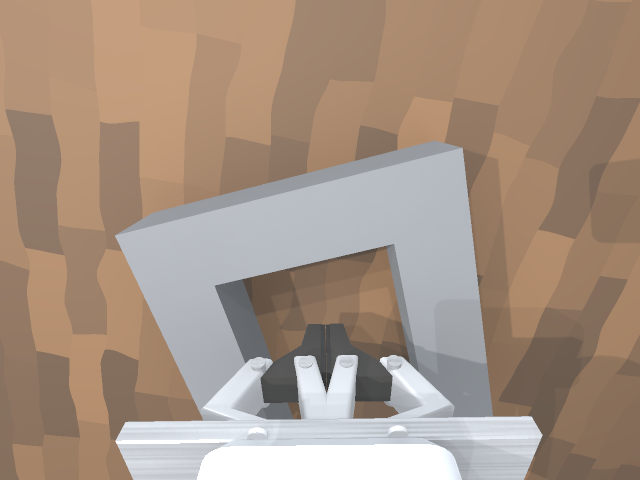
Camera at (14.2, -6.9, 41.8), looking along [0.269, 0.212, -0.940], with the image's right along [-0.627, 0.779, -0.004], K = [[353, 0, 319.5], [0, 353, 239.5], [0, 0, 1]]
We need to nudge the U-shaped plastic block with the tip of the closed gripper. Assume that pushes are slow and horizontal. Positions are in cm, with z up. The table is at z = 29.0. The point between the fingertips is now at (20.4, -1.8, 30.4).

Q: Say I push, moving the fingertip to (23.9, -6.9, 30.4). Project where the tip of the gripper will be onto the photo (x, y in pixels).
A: (161, 326)

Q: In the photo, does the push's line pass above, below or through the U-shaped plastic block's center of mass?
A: Below it

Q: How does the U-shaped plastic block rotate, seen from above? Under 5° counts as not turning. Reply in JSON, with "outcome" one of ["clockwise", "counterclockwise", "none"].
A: {"outcome": "clockwise"}
